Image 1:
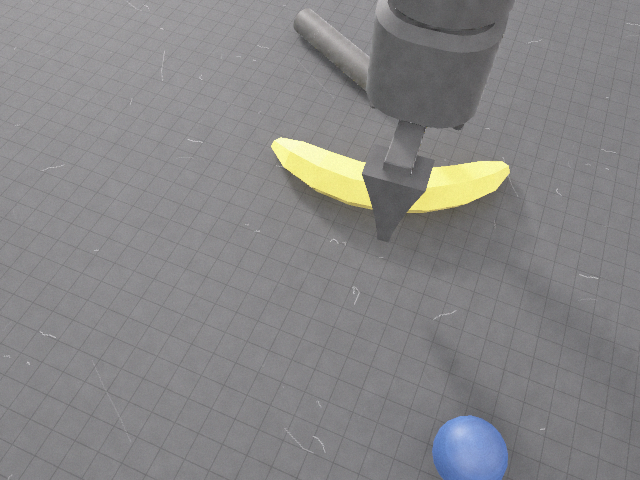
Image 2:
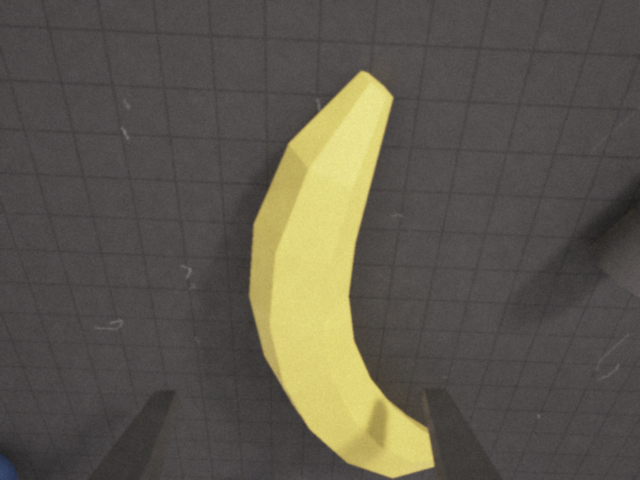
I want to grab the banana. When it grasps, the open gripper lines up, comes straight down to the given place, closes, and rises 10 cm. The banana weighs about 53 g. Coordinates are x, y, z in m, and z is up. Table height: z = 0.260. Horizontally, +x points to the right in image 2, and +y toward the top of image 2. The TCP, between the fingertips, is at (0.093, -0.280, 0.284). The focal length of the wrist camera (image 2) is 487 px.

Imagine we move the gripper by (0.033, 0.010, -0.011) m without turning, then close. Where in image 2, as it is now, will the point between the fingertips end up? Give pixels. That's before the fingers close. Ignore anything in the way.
(413, 341)

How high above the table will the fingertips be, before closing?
0.012 m

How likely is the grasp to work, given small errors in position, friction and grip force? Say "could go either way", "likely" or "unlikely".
unlikely

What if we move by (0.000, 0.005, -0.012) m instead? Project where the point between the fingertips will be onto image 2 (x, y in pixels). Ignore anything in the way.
(301, 352)

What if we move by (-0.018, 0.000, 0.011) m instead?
(230, 426)

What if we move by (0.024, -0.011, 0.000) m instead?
(381, 422)
